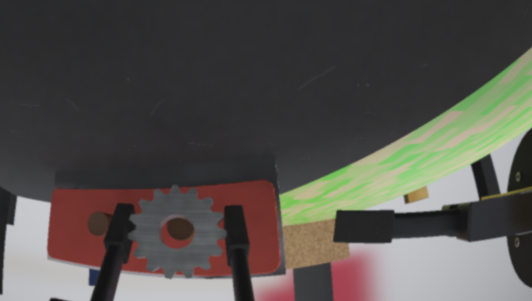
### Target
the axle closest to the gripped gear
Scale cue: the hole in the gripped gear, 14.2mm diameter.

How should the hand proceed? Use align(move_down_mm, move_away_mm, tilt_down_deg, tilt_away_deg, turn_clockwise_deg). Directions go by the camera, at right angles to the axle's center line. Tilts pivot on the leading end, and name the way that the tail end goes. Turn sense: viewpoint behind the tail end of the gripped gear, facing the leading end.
align(-3.5, 4.4, 7, 16, 0)
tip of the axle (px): [180, 226]
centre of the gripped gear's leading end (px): [178, 233]
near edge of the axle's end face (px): [194, 228]
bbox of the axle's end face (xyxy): [166, 212, 194, 240]
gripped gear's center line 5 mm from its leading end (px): [177, 232]
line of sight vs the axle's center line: 21 degrees
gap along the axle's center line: 13.0 mm
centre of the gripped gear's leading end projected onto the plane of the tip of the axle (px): [188, 234]
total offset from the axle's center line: 5.6 mm
